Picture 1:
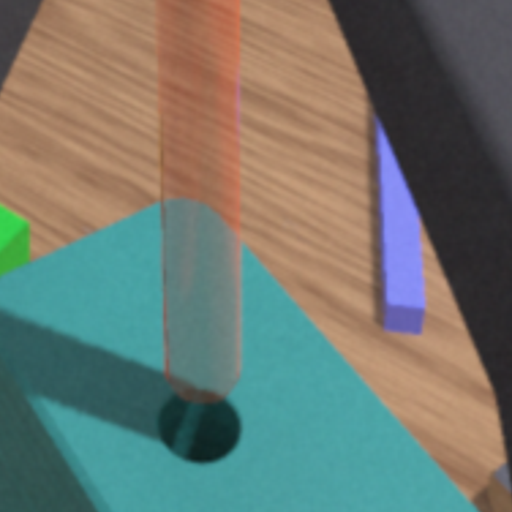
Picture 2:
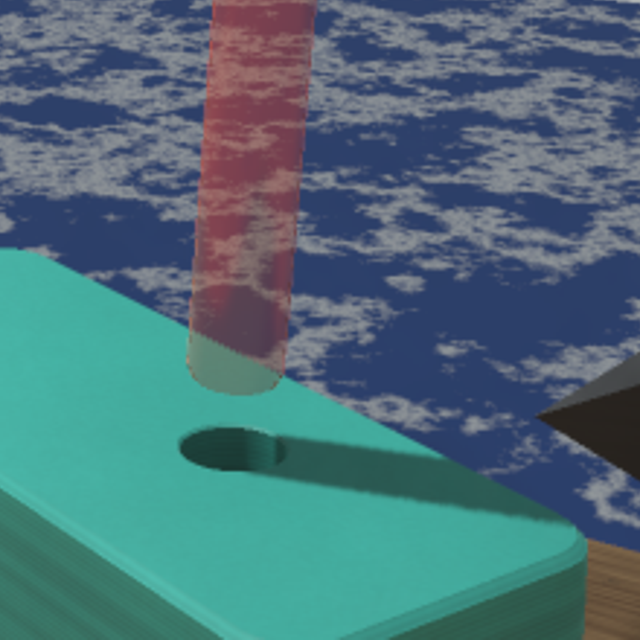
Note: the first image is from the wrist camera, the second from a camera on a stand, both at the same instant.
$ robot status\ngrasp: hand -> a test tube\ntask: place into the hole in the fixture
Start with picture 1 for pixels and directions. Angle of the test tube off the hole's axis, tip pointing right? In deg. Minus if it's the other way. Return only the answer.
3
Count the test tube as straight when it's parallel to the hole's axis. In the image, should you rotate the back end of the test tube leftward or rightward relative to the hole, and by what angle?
Rightward, 3°
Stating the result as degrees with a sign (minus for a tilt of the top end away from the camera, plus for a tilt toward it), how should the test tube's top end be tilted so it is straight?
+3°
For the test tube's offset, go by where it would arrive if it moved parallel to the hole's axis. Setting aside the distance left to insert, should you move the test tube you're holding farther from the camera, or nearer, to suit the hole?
Nearer
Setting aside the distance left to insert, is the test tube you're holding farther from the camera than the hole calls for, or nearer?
Farther
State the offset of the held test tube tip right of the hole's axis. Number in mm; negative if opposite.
0.0
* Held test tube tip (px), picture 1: (202, 374)
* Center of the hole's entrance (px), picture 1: (199, 423)
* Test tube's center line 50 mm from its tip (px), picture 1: (198, 13)
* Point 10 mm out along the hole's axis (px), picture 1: (203, 362)
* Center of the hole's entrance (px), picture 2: (233, 447)
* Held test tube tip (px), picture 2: (234, 375)
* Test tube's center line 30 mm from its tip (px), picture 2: (259, 62)
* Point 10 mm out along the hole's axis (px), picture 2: (234, 344)
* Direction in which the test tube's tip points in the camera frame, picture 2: [-0.05, 0.97, 0.25]
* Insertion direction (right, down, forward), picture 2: [0.01, 0.98, 0.20]
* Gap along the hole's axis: 7.3 mm
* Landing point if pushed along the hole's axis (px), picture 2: (233, 450)
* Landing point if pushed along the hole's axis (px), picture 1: (199, 418)
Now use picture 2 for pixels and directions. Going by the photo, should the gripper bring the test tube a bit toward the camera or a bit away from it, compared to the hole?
A bit away from the camera, 0.7 mm.
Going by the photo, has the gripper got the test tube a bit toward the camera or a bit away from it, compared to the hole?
A bit toward the camera, 0.7 mm.
